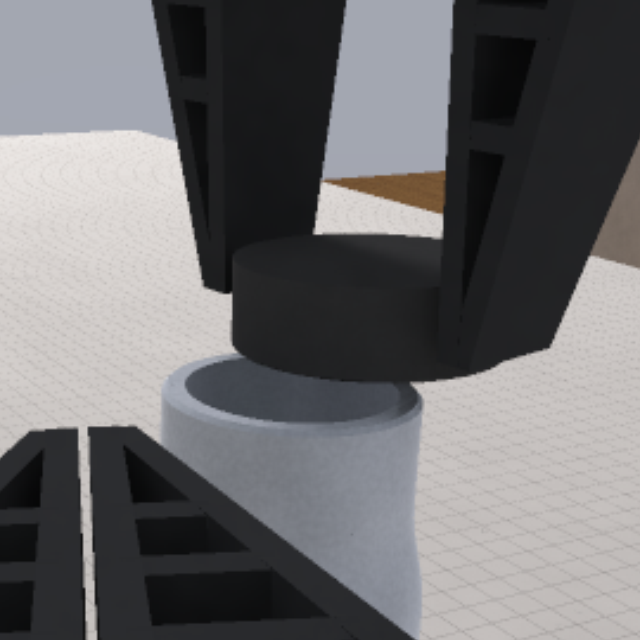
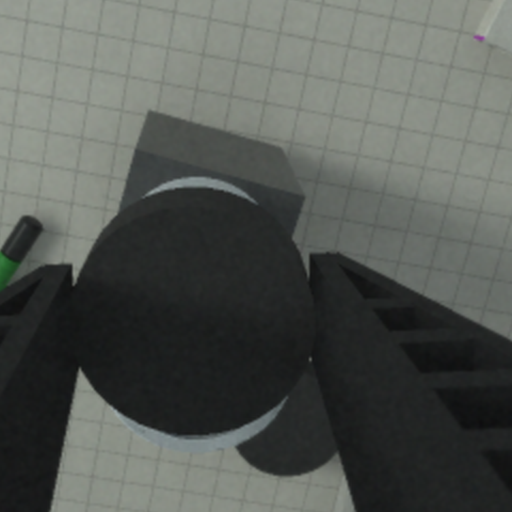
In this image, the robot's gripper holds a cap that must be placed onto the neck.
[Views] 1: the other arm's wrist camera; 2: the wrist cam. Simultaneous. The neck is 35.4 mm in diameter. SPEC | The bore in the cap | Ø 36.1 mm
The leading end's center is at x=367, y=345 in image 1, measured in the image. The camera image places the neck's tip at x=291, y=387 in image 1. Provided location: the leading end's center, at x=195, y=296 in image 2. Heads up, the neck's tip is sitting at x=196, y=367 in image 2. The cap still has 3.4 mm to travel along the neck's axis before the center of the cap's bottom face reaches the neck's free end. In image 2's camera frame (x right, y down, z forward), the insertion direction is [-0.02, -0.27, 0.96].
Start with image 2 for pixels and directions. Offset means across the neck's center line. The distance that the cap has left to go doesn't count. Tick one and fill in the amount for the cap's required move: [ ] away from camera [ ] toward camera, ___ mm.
Away from camera, 15.1 mm

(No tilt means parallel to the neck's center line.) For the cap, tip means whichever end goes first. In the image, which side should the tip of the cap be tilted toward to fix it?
Left

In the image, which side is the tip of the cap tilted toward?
Right
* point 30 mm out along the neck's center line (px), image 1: x=303, y=167
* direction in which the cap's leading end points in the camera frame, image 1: [0.01, 0.96, 0.27]
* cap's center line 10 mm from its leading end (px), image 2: x=192, y=319
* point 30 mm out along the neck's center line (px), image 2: x=196, y=460
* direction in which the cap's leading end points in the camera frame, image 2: [0.02, -0.28, 0.96]
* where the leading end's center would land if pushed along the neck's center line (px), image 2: x=195, y=288
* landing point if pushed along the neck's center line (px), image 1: x=366, y=368

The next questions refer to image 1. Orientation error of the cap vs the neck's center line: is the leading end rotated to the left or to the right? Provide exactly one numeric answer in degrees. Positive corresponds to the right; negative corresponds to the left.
1.6

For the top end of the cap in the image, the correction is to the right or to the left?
right
